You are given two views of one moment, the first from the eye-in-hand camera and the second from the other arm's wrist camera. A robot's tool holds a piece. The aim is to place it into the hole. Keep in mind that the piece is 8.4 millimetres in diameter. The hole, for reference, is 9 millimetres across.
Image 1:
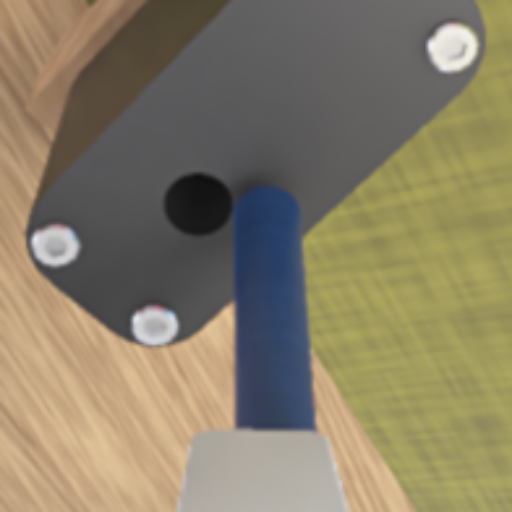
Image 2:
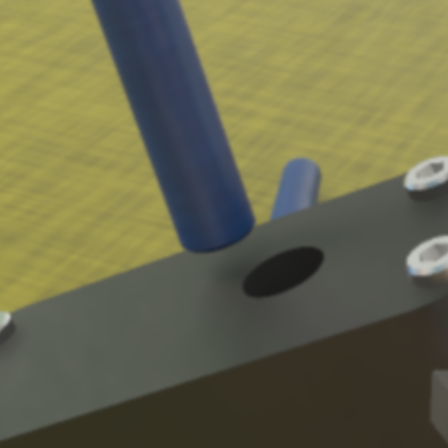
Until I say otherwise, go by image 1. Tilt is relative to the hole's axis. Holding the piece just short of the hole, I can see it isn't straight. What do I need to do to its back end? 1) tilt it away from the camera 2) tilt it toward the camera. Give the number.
2
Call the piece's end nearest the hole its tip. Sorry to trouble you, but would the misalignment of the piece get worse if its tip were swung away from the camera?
No
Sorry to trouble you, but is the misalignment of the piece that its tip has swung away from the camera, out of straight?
No
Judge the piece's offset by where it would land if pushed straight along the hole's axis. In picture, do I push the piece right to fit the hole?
No
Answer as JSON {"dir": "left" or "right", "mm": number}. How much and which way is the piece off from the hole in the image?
{"dir": "right", "mm": 8.8}
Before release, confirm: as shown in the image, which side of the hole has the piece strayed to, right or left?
Right
